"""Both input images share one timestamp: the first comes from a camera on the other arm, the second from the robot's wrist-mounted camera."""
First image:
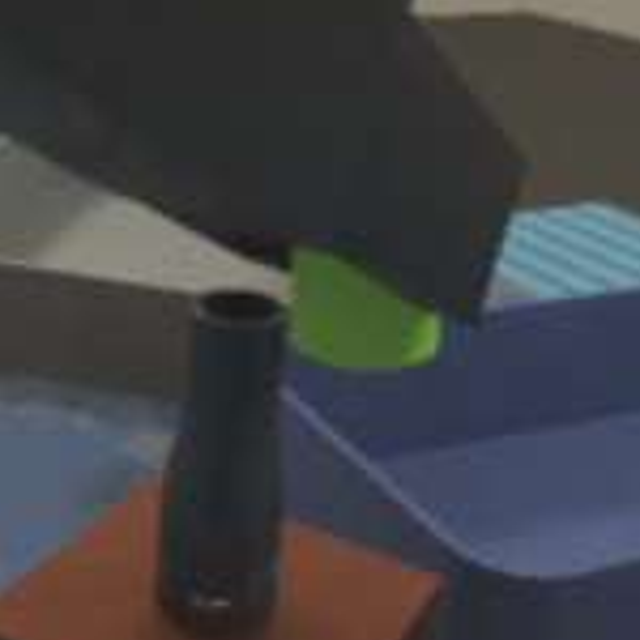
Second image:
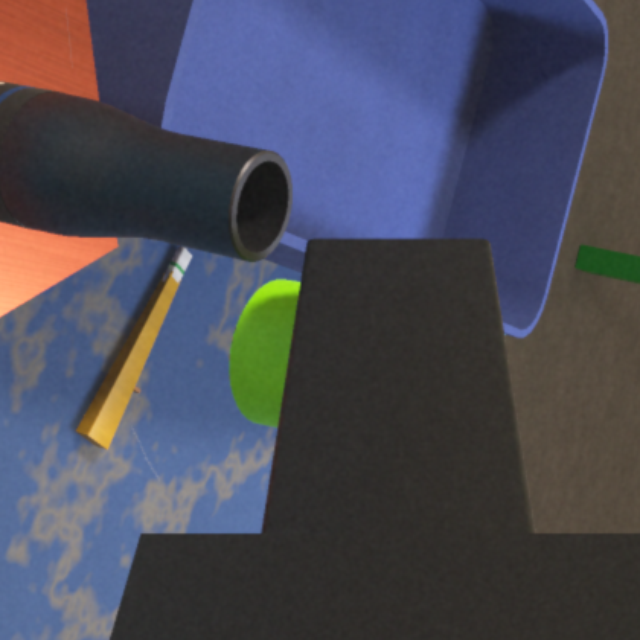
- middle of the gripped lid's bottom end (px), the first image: (362,341)
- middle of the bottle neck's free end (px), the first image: (239,305)
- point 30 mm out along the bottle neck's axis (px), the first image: (259,79)
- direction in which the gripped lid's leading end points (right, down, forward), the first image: [0.01, 0.96, 0.28]
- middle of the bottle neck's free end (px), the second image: (263,207)
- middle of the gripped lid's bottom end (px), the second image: (270,351)
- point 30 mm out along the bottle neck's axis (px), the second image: (503,257)
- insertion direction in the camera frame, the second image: [-0.88, -0.21, 0.43]
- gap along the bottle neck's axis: 0.001 m
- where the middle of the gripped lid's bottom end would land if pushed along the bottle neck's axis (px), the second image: (265,350)
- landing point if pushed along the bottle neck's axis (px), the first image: (362,347)

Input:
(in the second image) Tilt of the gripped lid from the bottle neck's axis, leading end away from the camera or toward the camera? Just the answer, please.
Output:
away

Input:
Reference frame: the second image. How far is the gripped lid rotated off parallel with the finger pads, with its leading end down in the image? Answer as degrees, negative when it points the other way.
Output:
4

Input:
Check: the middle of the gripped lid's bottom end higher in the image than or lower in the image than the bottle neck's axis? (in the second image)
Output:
lower

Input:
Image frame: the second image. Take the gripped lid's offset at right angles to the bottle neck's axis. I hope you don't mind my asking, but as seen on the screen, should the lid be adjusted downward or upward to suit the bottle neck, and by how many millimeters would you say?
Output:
Upward, 16 mm

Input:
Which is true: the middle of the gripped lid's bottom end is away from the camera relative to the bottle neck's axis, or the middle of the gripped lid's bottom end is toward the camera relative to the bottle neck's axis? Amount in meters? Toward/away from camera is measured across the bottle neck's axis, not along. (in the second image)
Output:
away, 0.008 m

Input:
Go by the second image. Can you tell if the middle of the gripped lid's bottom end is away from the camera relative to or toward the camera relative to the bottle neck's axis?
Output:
away

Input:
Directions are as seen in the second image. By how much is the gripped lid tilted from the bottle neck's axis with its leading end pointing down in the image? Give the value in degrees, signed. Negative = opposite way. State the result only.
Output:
4

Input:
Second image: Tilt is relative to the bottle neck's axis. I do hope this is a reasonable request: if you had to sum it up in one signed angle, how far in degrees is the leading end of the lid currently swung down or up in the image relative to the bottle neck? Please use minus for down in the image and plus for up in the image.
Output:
-4°
